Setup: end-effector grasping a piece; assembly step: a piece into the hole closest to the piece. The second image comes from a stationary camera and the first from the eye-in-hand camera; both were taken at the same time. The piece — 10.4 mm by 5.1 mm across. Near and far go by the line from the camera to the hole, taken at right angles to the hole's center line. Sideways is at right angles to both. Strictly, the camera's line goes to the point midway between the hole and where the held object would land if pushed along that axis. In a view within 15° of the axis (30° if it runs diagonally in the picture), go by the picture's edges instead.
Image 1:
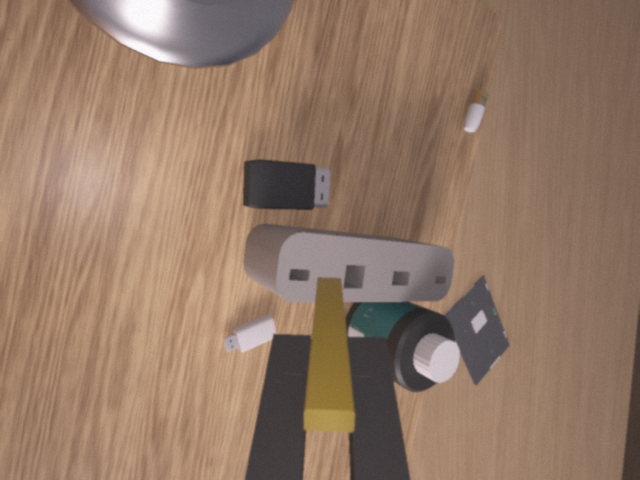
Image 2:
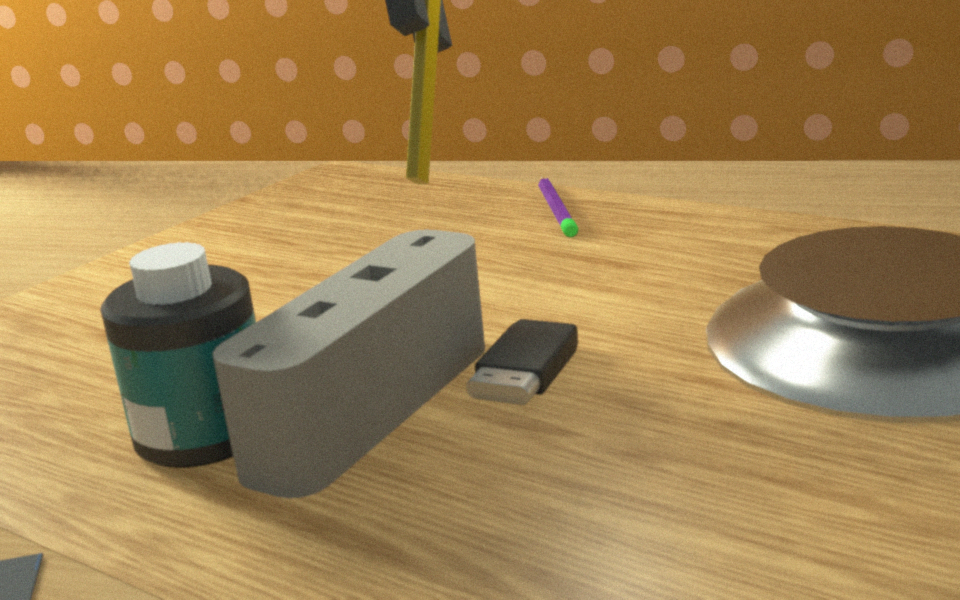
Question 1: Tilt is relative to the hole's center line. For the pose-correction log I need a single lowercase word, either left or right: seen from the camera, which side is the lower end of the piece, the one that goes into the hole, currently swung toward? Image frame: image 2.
left
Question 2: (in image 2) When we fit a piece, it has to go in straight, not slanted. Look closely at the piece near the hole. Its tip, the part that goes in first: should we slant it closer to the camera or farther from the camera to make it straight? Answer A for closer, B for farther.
B
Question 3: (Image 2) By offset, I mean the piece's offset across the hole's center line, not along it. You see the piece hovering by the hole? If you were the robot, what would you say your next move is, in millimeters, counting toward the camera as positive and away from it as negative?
-2.0 mm
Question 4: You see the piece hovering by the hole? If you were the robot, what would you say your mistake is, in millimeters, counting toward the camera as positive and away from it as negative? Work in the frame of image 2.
+2.0 mm
